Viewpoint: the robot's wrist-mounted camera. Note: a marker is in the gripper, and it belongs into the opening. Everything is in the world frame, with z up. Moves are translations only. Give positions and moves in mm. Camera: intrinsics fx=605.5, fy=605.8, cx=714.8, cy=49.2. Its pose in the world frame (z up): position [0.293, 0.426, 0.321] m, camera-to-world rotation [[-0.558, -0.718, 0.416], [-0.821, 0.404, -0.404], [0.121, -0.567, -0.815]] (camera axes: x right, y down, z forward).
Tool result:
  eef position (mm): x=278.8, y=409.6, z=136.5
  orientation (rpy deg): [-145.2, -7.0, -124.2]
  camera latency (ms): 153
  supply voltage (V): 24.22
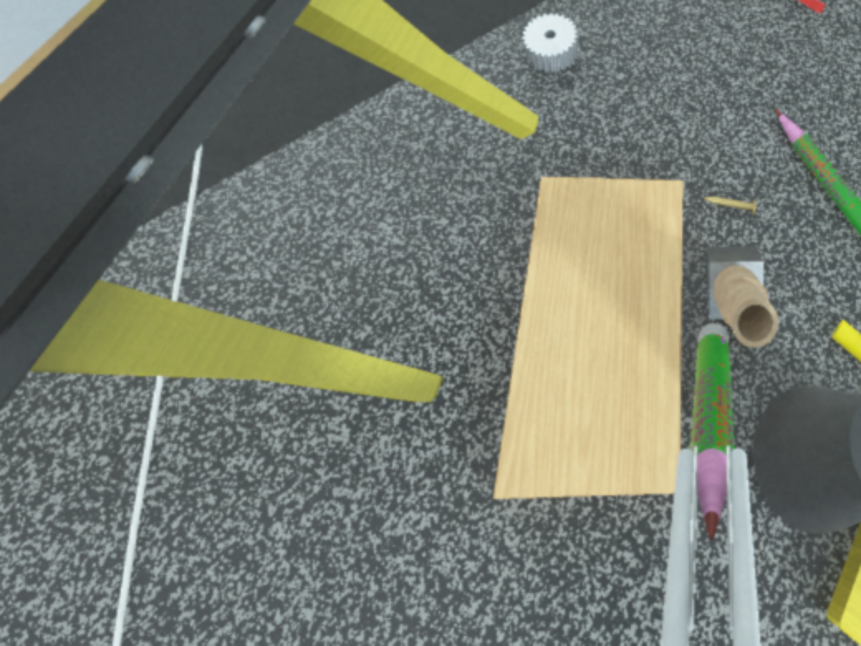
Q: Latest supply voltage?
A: 24.22 V
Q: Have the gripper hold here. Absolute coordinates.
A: x=278.8, y=409.6, z=136.5
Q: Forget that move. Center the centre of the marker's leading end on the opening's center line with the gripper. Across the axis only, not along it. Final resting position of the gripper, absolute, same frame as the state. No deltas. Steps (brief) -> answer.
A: Now at x=278.8, y=409.6, z=136.5
Move by x=-9.9, y=-17.0, z=0.2
x: 278.8 - 9.9 = 268.9
y: 409.6 - 17.0 = 392.6
z: 136.5 + 0.2 = 136.7
Answer: x=268.9, y=392.6, z=136.7
